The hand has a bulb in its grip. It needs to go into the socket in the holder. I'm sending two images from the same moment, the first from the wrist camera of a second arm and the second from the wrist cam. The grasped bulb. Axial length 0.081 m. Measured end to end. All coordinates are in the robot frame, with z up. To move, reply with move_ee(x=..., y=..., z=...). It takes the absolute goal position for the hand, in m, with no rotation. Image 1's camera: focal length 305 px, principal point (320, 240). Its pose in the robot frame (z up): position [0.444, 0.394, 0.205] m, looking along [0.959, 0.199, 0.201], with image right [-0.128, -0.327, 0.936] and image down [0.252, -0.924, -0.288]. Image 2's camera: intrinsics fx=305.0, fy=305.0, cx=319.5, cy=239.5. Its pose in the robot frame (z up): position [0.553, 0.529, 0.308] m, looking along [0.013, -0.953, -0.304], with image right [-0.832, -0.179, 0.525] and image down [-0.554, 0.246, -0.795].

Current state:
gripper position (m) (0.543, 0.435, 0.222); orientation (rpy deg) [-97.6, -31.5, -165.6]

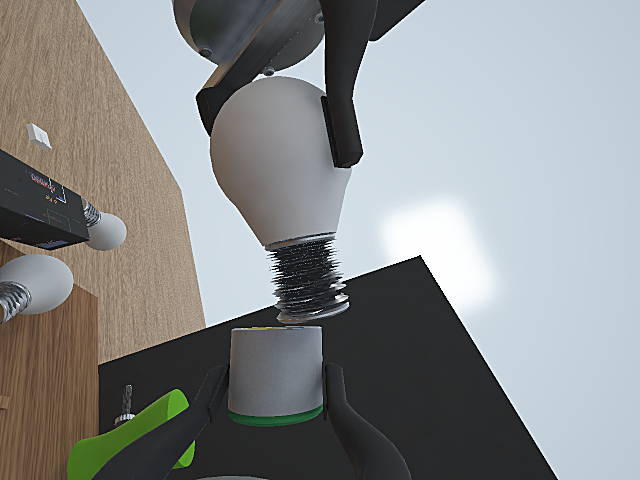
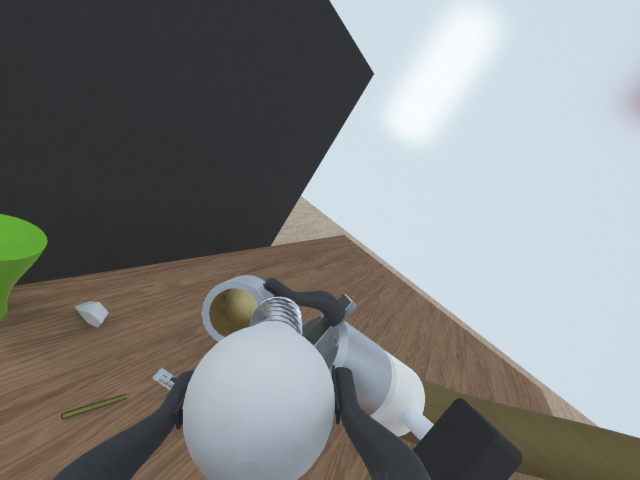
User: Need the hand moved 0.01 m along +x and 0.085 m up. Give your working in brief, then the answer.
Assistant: Now at (0.543, 0.435, 0.222)
Move by (0.010, 0.000, 0.085)
x: 0.543 + 0.010 = 0.553
y: 0.435 + 0.000 = 0.435
z: 0.222 + 0.085 = 0.307
Final answer: move_ee(x=0.553, y=0.435, z=0.307)

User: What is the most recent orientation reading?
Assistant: [-97.6, -31.5, -165.6]
